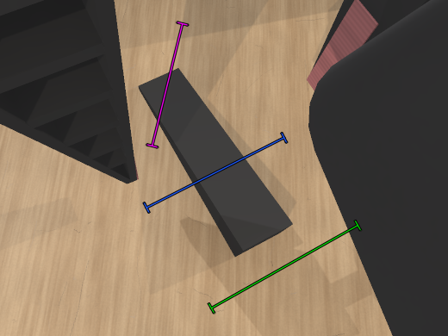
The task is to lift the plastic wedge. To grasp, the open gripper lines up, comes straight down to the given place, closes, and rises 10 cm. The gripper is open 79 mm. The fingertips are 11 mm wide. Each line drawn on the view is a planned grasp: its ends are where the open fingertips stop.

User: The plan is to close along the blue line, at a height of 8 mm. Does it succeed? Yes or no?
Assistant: Yes
